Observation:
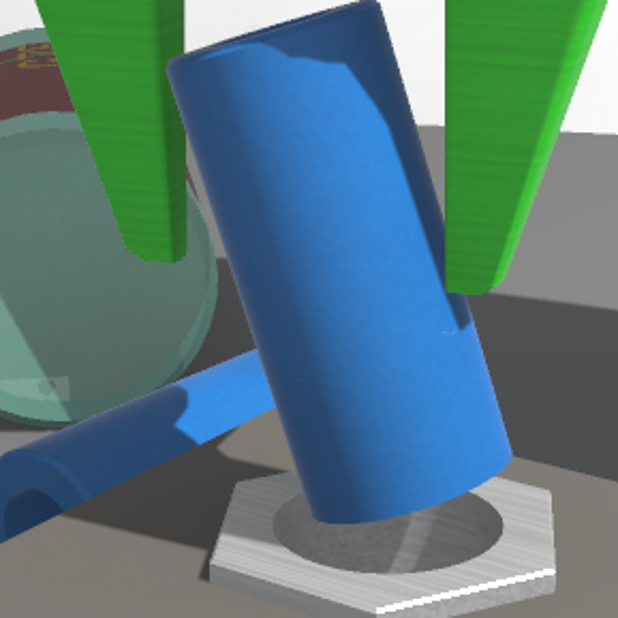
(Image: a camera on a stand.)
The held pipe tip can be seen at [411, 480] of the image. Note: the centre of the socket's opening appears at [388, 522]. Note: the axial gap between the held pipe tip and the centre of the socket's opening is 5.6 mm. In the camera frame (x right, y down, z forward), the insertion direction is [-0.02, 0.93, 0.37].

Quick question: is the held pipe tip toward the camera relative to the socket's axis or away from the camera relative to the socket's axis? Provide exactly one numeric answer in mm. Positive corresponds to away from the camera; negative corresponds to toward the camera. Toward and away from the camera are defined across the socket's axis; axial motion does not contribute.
-0.9
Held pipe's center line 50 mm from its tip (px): [277, 49]
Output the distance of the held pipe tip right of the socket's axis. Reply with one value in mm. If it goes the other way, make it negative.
2.6
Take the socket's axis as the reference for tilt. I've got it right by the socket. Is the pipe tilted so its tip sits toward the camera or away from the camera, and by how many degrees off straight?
Tip toward the camera, 7°
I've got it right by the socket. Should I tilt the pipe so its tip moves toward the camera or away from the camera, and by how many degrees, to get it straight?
Tip away from the camera, 7°
